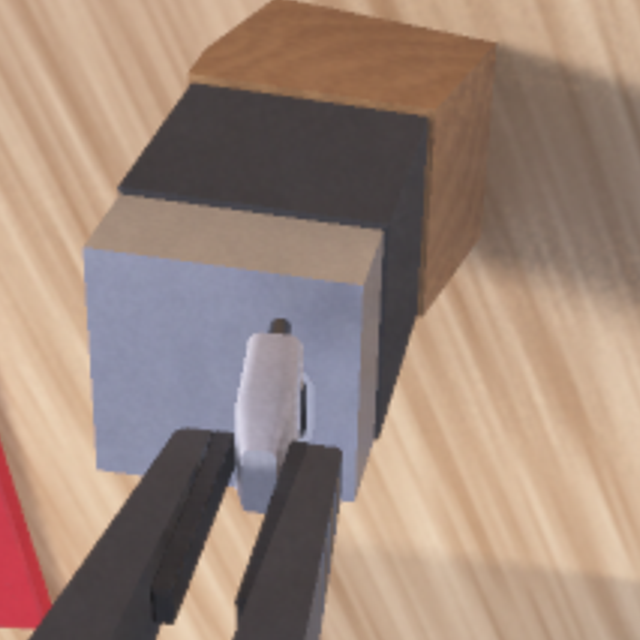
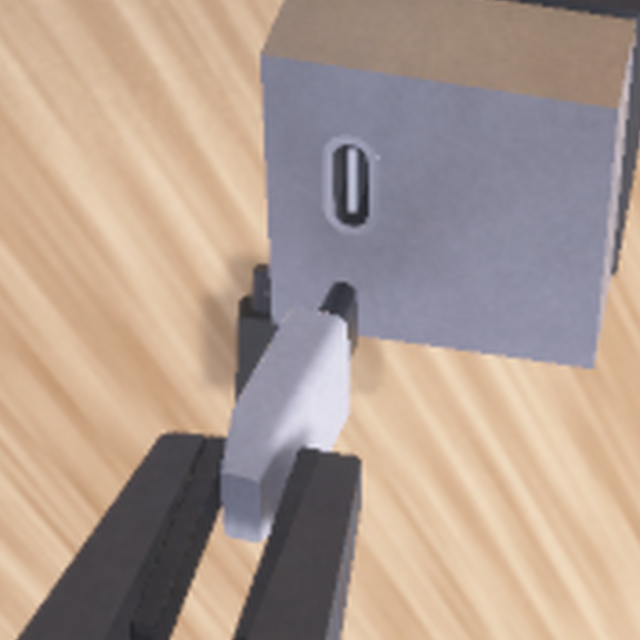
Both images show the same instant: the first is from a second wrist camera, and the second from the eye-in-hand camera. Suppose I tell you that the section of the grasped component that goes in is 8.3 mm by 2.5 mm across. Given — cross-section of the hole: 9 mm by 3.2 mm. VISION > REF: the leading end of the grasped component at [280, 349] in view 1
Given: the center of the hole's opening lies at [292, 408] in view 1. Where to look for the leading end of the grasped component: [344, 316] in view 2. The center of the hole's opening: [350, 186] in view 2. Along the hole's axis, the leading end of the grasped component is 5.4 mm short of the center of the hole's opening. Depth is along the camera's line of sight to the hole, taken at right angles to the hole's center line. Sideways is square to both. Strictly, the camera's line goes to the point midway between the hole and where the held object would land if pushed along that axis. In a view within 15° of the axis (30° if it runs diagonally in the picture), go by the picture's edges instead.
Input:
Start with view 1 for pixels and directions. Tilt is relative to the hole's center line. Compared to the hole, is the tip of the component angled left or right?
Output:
Left.

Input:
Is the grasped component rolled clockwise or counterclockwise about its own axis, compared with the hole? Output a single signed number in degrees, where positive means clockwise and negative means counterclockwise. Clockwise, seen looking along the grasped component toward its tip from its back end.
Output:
0

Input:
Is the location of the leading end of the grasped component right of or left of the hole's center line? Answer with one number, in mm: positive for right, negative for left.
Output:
-3.7

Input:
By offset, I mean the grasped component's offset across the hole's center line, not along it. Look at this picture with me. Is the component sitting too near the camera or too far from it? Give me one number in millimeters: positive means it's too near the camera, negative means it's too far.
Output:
+10.0 mm
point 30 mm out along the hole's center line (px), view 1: [236, 551]
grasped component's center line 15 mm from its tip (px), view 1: [269, 418]
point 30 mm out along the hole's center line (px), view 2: [277, 398]
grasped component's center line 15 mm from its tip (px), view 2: [290, 417]
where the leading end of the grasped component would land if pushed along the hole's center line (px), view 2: [356, 280]
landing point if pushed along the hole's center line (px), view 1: [290, 327]
